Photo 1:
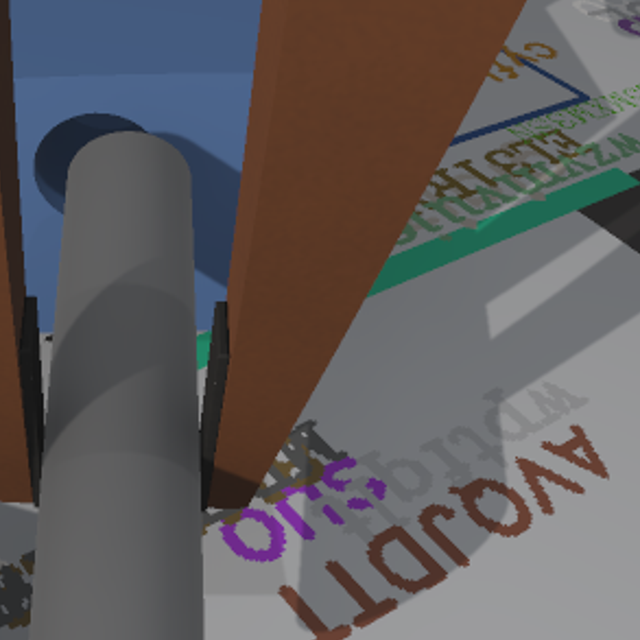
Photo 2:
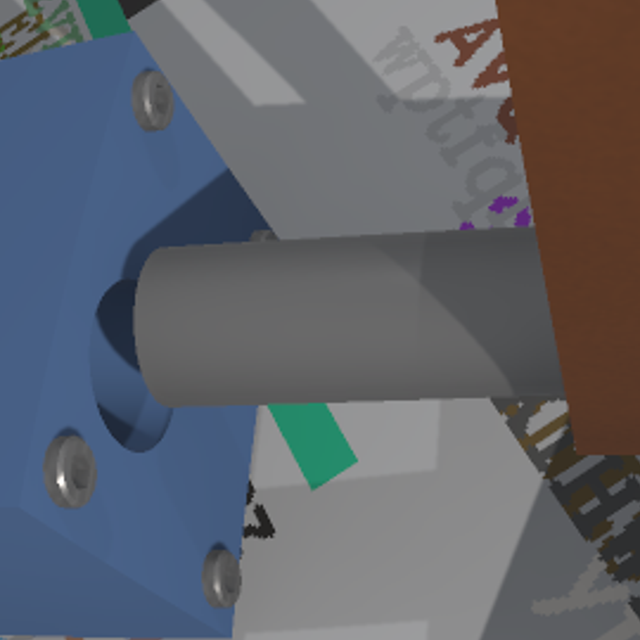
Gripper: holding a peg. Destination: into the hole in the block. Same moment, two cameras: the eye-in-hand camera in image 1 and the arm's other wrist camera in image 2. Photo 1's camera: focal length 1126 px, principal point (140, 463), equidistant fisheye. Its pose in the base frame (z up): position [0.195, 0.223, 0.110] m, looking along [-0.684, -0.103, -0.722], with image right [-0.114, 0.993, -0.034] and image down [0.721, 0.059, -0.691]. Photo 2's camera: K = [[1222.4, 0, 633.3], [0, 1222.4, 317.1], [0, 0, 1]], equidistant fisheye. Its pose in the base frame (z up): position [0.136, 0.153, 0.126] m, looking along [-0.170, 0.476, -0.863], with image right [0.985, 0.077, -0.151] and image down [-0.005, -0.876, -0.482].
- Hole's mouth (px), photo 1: (99, 170)
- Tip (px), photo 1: (129, 181)
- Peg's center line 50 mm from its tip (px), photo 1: (120, 489)
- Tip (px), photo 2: (167, 327)
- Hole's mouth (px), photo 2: (135, 365)
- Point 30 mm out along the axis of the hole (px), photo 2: (412, 341)
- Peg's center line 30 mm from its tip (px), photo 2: (453, 314)
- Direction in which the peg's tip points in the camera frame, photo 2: [-1.00, 0.04, 0.03]
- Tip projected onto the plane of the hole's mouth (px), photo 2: (142, 329)
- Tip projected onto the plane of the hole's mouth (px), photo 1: (129, 169)

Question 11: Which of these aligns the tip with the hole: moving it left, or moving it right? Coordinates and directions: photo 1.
Left

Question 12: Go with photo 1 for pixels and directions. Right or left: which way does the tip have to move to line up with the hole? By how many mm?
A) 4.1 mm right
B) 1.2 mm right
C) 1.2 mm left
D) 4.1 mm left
D

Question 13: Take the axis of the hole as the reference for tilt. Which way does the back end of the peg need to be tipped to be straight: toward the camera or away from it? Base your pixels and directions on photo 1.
The back end needs to be tipped toward the camera.

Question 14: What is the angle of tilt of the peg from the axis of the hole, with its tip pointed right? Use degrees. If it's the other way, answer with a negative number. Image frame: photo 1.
-1

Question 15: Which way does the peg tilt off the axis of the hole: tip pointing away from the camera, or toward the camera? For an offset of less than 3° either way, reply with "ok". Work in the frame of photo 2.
Toward

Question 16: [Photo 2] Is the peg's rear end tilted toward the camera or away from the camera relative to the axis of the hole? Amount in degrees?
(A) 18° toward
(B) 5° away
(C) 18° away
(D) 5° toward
B

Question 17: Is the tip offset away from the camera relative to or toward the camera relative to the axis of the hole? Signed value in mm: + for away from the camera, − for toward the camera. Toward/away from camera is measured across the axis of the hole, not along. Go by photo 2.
+2.0
